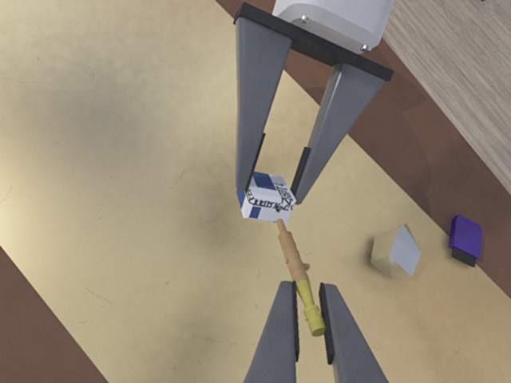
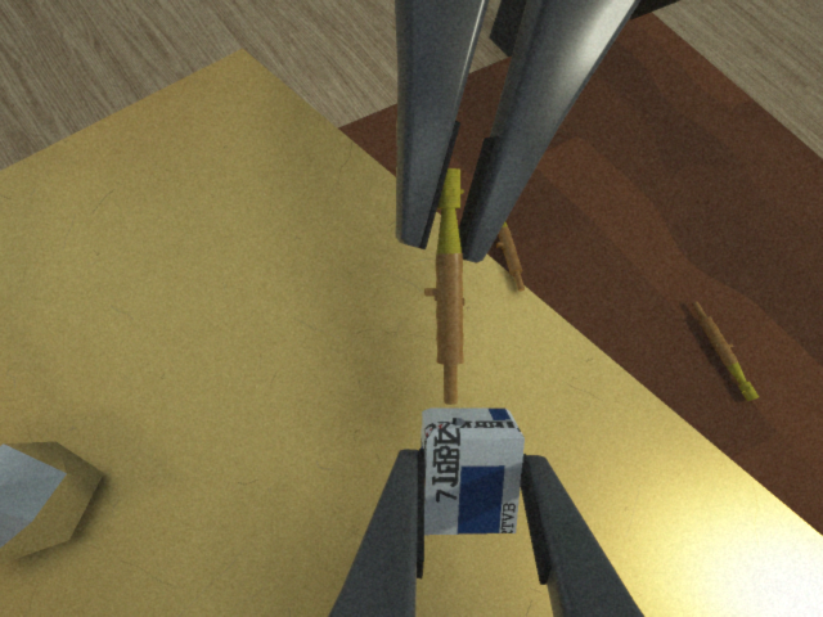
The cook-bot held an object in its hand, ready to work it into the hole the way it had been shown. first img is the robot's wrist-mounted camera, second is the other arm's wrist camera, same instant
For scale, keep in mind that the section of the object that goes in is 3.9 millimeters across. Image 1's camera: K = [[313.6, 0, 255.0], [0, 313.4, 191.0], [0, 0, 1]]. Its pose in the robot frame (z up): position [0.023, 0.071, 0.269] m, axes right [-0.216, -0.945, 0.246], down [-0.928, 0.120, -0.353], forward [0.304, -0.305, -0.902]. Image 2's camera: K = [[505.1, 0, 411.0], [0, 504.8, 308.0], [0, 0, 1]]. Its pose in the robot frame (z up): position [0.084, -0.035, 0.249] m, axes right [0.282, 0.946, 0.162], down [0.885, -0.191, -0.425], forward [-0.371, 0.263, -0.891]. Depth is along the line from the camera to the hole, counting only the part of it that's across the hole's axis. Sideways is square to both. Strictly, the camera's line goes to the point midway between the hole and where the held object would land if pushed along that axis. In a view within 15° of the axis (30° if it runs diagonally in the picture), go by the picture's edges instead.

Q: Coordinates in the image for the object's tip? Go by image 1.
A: (279, 220)
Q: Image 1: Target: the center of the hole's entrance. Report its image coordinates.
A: (279, 209)
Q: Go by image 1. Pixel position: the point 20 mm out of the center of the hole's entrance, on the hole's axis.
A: (289, 230)
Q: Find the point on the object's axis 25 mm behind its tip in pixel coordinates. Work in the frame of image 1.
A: (291, 255)
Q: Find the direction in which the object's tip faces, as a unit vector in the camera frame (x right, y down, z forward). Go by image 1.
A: [-0.18, -0.60, 0.78]
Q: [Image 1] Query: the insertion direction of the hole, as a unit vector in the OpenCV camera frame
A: [-0.19, -0.49, 0.85]
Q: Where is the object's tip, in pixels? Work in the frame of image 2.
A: (450, 402)
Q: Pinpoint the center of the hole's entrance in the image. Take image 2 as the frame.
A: (457, 421)
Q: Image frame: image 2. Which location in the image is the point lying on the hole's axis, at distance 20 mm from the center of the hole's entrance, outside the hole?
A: (460, 353)
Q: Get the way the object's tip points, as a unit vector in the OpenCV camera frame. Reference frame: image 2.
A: [0.02, 0.99, 0.13]
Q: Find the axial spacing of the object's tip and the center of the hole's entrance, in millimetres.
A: 3 mm
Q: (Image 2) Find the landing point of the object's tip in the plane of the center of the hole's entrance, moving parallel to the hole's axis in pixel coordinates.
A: (450, 412)
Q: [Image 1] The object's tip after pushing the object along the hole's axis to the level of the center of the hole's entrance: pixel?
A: (278, 217)
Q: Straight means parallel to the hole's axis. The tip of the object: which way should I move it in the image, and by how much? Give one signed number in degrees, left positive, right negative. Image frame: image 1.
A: 3°
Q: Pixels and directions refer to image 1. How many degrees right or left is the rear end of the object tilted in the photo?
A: 3° left.
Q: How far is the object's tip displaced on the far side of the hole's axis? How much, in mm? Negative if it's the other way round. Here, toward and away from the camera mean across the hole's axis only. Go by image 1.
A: +5
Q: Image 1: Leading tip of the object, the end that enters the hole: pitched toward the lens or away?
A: Toward the lens
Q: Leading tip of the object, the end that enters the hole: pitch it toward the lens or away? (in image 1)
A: Away
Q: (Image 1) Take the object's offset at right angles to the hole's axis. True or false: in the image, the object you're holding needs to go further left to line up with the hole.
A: False
